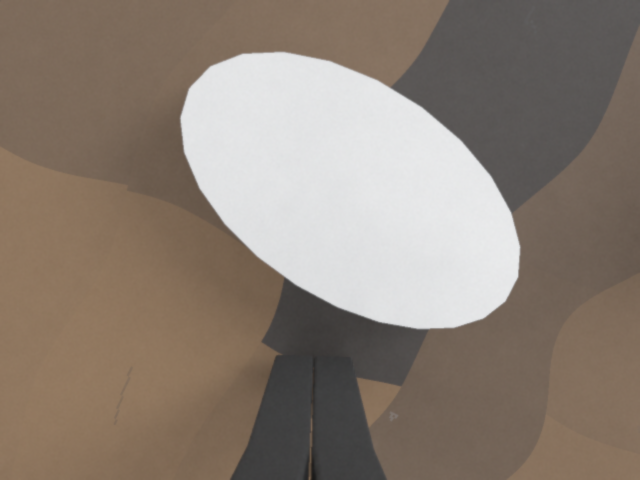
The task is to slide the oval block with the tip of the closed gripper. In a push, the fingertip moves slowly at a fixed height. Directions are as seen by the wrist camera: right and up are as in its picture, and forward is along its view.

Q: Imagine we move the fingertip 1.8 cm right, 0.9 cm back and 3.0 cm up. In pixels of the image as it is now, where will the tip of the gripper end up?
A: (397, 252)

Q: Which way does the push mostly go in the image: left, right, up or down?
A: up

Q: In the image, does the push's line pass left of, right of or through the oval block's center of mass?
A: Right of it

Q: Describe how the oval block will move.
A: It slides, and turns counterclockwise by about 30° (seen from above).

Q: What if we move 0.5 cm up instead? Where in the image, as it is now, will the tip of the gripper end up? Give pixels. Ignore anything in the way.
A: (312, 363)
